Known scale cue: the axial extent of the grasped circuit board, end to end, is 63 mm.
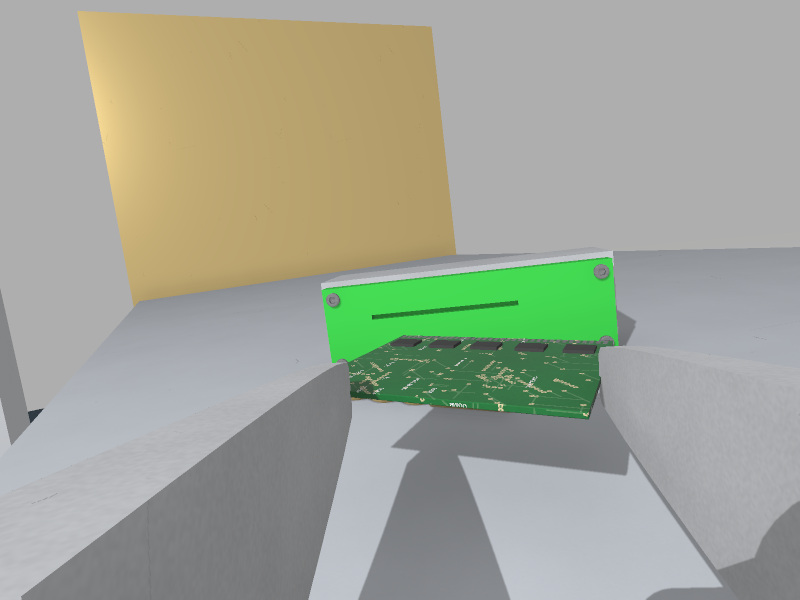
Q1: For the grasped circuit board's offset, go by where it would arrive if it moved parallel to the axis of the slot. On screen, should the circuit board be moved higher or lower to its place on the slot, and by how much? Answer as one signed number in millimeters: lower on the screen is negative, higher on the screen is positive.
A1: -3.4 mm
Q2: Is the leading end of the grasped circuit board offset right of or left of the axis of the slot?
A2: right
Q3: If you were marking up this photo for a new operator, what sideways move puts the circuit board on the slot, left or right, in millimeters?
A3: Left, 23.0 mm
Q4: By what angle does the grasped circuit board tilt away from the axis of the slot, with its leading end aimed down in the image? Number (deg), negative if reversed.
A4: -1
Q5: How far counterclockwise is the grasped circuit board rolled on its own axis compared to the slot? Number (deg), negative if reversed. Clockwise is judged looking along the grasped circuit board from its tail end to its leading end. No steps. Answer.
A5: -3
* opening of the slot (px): (443, 310)
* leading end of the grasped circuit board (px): (498, 340)
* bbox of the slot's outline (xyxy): [372, 300, 517, 319]
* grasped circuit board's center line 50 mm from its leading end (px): (444, 384)
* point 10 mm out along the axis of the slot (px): (442, 313)
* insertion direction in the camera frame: [0.14, -0.14, 0.98]
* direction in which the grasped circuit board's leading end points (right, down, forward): [0.44, -0.16, 0.88]
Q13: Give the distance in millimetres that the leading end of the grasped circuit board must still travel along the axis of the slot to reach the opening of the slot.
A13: Can't tell exactly from nearly end-on: probably 65 to 92 mm. A look from the side would help.
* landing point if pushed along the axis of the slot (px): (490, 304)
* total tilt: 18°
